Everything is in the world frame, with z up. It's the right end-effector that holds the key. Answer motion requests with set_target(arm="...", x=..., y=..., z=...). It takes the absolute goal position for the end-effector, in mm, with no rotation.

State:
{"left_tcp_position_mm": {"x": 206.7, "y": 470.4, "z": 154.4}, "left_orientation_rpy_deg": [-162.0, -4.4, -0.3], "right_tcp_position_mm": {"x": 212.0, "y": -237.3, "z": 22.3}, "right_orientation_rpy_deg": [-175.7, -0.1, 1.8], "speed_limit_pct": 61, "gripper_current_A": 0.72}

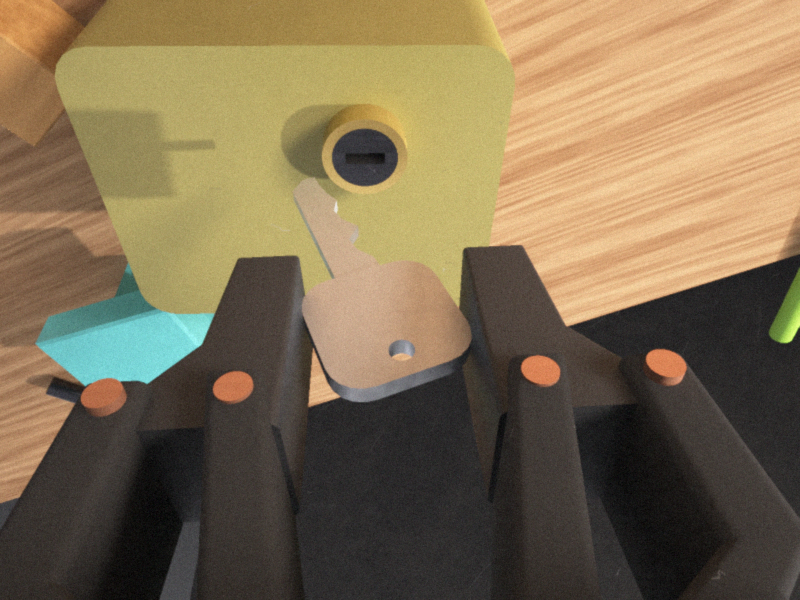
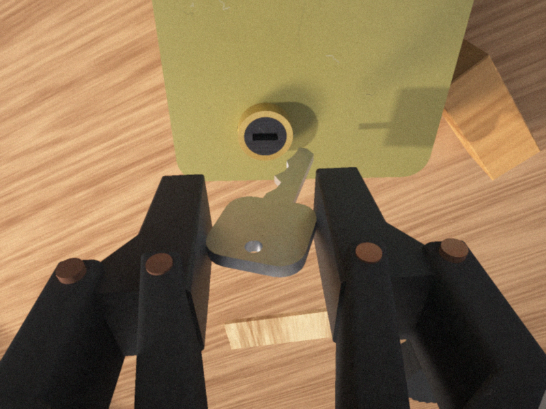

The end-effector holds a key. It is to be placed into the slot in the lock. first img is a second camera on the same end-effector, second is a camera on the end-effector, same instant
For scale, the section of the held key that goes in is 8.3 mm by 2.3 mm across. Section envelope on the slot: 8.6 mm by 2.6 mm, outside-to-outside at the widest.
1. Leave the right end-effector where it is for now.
set_target(arm="right", x=212.0, y=-237.3, z=22.3)
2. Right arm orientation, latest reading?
[-175.7, -0.1, 1.8]
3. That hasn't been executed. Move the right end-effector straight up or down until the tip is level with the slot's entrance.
set_target(arm="right", x=212.0, y=-237.3, z=12.8)
